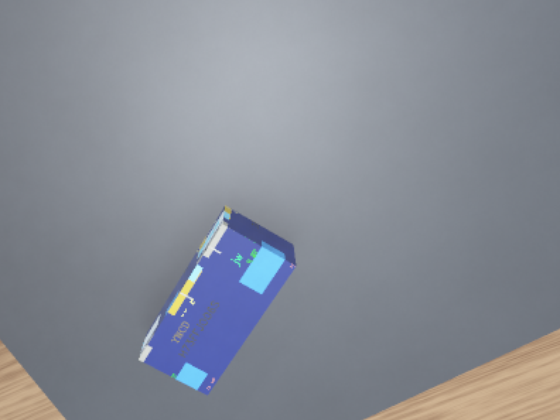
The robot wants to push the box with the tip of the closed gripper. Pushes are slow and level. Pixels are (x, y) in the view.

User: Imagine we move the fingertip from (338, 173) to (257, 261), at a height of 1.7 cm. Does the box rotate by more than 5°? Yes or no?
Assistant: No
